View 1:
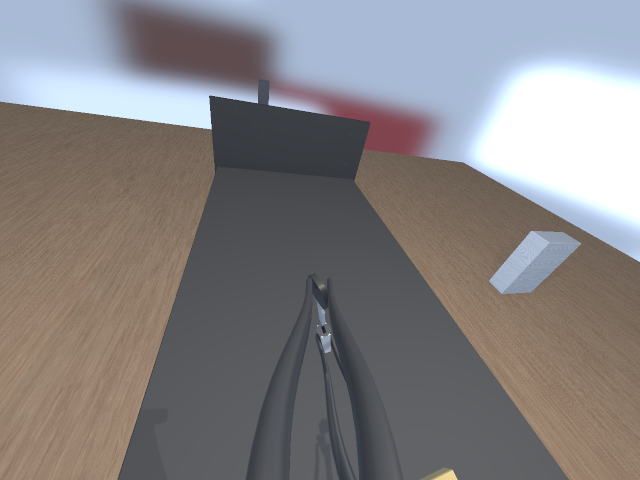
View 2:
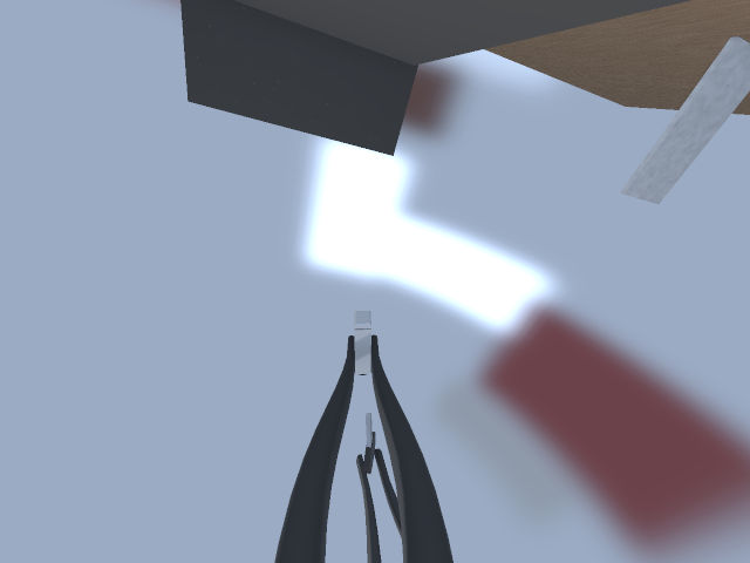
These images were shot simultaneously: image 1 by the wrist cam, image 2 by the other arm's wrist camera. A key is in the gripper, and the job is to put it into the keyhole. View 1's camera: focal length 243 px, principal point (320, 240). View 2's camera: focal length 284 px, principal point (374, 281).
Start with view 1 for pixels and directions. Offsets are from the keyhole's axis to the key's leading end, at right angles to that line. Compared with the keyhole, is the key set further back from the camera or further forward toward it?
Further forward
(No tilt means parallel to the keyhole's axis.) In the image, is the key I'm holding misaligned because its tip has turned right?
Yes
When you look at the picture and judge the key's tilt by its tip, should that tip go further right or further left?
The tip should go further left.
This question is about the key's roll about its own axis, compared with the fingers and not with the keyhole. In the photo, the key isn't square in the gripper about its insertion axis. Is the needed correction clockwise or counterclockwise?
Clockwise
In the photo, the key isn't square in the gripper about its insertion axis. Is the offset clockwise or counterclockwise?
Counterclockwise
